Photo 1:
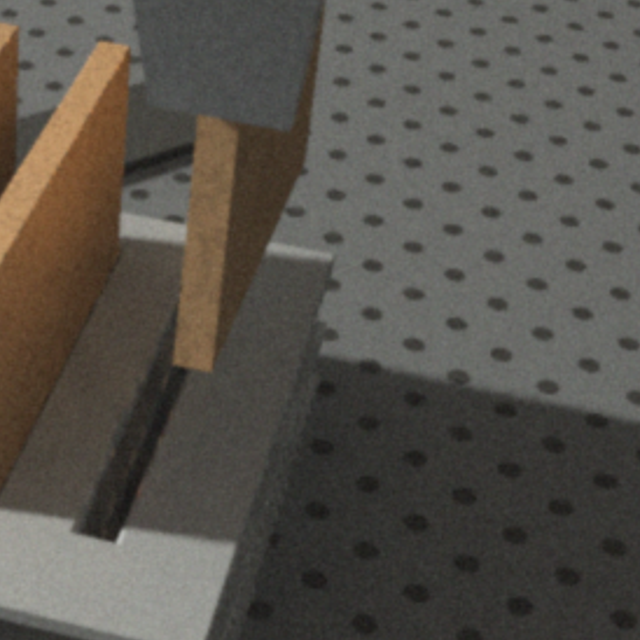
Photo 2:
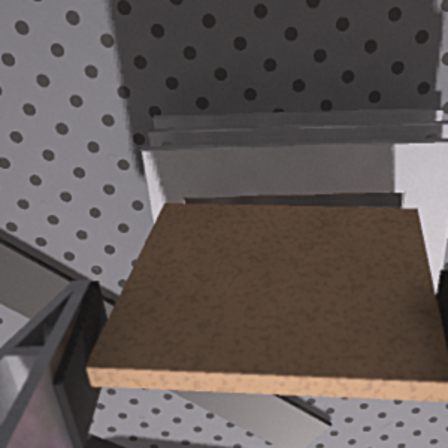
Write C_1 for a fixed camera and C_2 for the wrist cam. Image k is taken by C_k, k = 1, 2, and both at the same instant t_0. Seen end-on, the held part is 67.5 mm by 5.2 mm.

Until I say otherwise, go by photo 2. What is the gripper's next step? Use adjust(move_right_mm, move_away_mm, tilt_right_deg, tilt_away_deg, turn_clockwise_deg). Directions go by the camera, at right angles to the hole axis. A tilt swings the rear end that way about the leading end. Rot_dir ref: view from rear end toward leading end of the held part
adjust(1.6, 11.0, 6, 0, 0)
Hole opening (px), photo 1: [159, 387]
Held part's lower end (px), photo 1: [246, 253]
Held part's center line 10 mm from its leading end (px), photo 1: [253, 192]
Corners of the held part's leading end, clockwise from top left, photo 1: [274, 156], [305, 162], [211, 373], [173, 365]
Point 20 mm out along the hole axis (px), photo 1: [167, 280]
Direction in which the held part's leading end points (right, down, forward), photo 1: [-0.08, 0.90, 0.42]
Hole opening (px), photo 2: [293, 204]
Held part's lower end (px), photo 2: [289, 213]
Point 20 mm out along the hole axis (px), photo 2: [297, 237]
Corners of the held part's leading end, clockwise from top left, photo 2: [164, 202], [417, 208], [415, 225], [166, 219]
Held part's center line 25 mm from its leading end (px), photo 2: [282, 265]
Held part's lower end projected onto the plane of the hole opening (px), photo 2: [285, 172]
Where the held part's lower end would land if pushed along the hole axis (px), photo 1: [231, 392]
